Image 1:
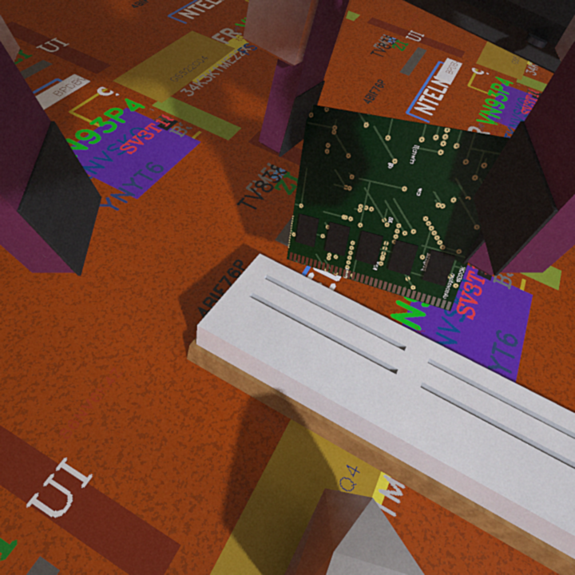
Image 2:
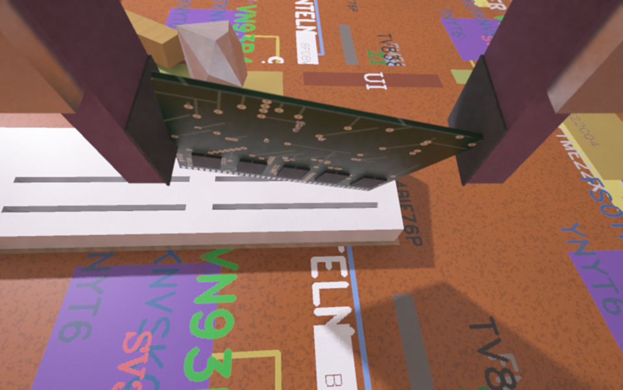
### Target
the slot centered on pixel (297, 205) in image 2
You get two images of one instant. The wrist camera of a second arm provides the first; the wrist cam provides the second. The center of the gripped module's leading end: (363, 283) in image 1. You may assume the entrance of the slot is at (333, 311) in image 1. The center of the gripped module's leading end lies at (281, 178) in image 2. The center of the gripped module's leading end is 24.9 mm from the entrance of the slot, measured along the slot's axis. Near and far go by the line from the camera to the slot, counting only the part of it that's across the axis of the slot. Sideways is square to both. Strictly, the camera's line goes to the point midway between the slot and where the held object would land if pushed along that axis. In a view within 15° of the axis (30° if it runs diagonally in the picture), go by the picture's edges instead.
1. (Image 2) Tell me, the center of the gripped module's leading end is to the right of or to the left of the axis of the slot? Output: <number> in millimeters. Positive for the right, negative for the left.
-6.7
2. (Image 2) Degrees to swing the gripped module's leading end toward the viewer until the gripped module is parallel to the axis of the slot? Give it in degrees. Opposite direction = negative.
18
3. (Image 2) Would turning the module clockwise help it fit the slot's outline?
No.
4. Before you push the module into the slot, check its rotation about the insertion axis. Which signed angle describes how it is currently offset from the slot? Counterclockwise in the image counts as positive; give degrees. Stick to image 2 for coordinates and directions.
-3°
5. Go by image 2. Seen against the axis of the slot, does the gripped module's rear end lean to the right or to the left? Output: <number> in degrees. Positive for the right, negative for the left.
12
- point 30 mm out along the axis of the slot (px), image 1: (352, 268)
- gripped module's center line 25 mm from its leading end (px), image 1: (376, 227)
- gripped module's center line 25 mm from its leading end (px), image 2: (297, 161)
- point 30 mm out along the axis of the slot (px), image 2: (299, 170)
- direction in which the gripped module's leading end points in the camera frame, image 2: [-0.29, 0.17, 0.94]
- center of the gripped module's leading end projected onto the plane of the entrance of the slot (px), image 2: (282, 206)
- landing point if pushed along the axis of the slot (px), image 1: (345, 317)
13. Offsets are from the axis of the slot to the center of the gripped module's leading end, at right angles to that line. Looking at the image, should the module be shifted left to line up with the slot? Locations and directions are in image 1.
Yes
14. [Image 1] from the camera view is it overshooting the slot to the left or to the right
to the right
